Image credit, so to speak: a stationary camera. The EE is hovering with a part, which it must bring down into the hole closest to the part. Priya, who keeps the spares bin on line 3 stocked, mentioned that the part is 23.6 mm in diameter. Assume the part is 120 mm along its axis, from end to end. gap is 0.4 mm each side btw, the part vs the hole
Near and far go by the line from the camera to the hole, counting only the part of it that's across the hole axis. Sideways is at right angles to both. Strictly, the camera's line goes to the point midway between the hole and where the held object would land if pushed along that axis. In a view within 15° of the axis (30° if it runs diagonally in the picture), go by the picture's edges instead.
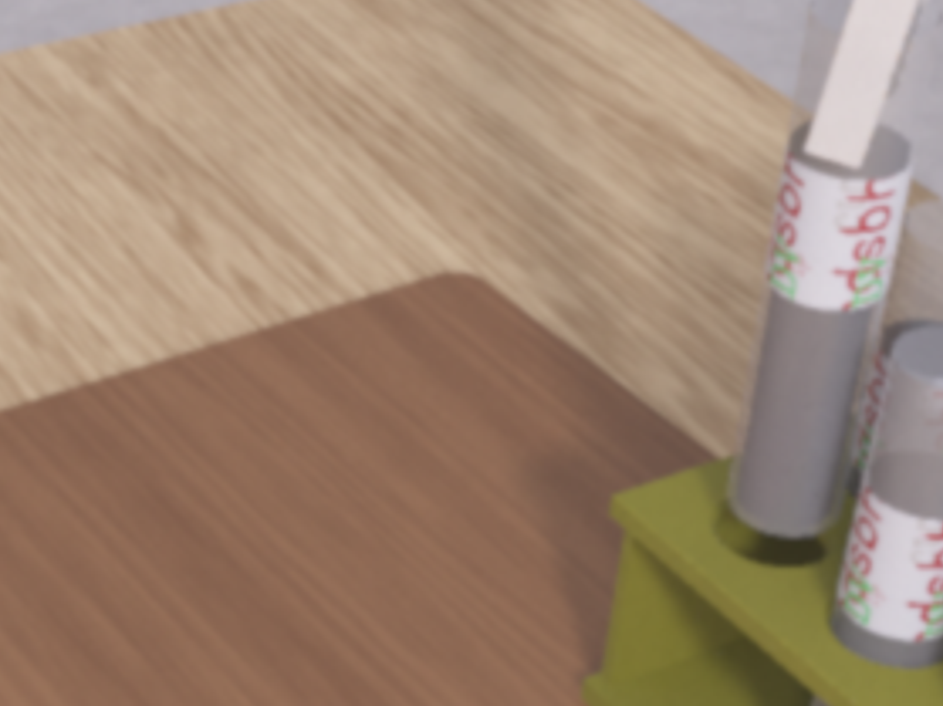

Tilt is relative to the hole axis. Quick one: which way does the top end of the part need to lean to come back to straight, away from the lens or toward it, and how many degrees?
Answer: Away from the lens, 3°

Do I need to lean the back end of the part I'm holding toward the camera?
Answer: No.

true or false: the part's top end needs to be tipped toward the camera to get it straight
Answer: false
